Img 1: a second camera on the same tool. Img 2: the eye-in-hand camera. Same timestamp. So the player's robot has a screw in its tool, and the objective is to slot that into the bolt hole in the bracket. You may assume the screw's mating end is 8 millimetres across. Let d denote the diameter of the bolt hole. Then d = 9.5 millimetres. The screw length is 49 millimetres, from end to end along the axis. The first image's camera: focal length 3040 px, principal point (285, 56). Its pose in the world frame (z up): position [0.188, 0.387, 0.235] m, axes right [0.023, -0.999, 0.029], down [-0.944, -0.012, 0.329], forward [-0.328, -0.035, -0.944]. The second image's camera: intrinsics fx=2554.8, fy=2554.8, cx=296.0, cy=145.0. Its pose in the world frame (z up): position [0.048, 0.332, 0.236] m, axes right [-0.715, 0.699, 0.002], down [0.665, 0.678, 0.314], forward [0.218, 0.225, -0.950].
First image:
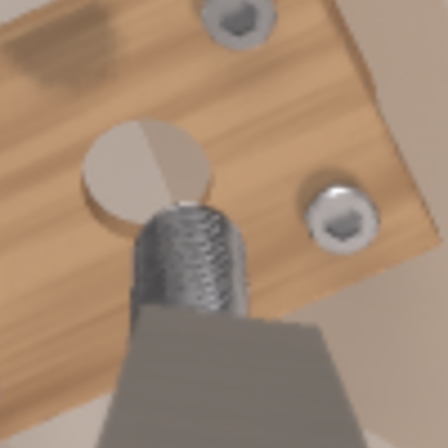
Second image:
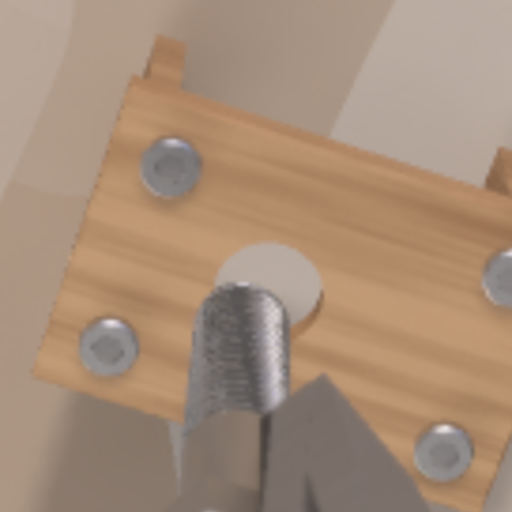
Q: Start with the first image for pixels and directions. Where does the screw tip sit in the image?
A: (189, 253)

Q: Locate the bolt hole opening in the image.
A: (146, 181)

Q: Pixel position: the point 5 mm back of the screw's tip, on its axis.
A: (189, 282)

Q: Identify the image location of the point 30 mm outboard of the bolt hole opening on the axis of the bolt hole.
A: (139, 356)

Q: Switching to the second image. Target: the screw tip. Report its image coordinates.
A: (242, 324)

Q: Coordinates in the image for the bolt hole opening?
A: (268, 294)

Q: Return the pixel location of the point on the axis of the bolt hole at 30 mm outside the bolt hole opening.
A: (264, 441)

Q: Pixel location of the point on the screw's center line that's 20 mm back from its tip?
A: (237, 427)

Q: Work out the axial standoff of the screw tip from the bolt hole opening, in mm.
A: 12.8

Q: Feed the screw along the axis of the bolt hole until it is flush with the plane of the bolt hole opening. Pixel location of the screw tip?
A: (244, 268)

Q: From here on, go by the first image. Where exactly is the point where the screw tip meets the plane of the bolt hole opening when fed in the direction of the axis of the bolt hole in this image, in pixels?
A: (189, 184)

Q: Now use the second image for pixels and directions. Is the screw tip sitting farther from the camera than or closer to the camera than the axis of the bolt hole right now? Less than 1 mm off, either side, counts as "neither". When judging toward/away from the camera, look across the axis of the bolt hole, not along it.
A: closer

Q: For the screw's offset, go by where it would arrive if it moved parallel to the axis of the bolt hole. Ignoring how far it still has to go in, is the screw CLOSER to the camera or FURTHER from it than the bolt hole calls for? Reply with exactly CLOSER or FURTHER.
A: CLOSER
